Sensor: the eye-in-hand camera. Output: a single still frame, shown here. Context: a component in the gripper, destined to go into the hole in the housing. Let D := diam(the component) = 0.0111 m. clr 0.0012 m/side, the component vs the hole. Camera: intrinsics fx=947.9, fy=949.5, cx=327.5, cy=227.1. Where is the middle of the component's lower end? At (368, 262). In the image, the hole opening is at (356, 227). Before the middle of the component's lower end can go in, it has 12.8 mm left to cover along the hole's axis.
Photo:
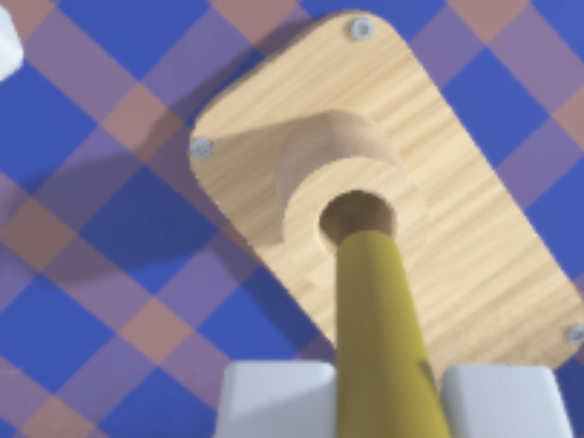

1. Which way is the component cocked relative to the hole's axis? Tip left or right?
Right
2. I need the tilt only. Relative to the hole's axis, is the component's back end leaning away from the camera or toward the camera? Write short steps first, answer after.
If it were straight, the component would be seen about 24° from end-on
It's seen about 16° from end-on
Its back end leans 24 - 16 = 8° toward the camera, so its tip points away from the camera
Final answer: Toward
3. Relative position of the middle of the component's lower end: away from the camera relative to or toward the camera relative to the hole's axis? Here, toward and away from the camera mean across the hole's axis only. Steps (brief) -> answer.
Tip at (368, 262), hole at (356, 227)
Gap along the axis ≈ 12.8 mm
Pushed straight in, it lands at (358, 235)
Its miss has a component of 7.8 px away from the camera
Scale that way ≈ 5.22 px/mm
Offset = 7.8 / 5.22 = 1.5 mm
Final answer: Away
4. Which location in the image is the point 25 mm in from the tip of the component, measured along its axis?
(374, 310)
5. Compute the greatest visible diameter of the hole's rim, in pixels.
76 px
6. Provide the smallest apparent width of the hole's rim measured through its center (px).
70 px
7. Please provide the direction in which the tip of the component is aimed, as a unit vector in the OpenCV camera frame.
[0.00, -0.23, 0.97]
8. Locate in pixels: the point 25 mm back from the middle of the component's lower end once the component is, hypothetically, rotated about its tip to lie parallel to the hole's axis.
(391, 330)
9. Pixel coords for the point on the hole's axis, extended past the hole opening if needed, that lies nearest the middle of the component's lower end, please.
(365, 254)
